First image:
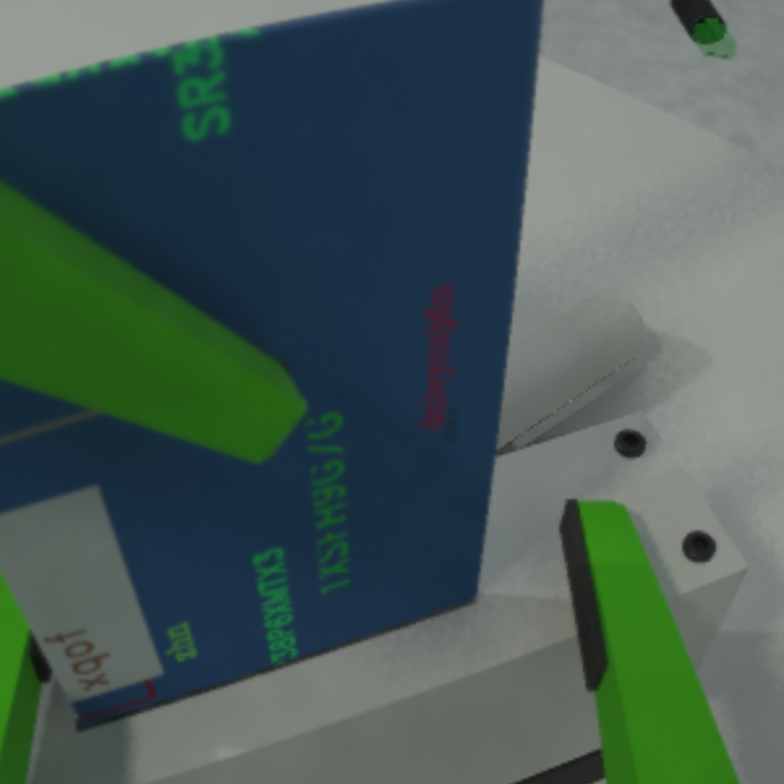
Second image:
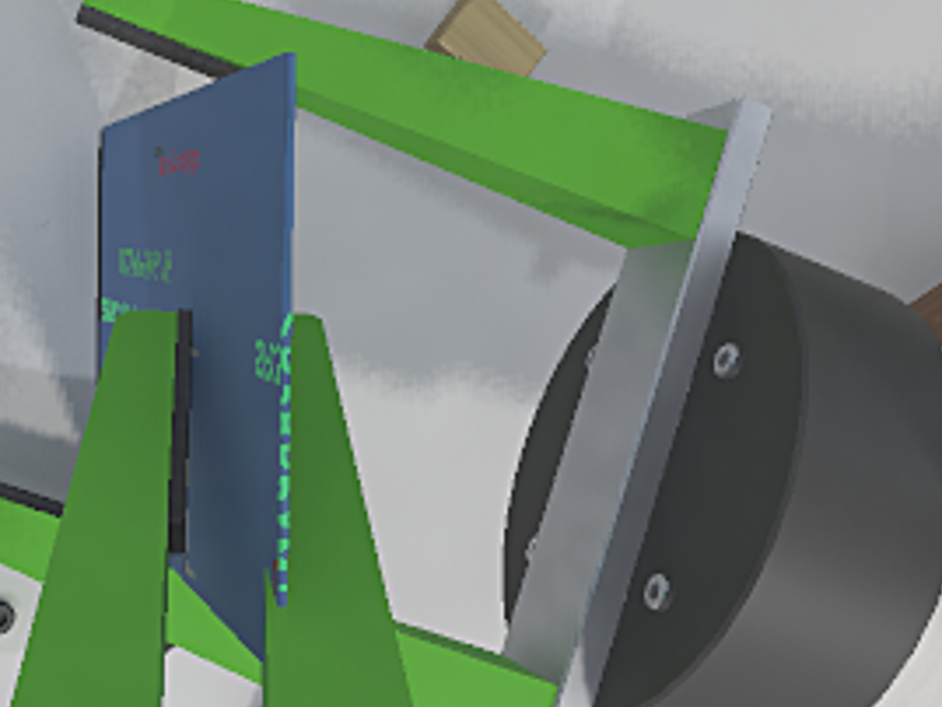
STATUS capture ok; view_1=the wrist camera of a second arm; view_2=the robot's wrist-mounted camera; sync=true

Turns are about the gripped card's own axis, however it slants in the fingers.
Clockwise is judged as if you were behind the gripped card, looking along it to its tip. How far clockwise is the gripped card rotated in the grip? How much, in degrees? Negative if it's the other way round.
0

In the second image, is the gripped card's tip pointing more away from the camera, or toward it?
away
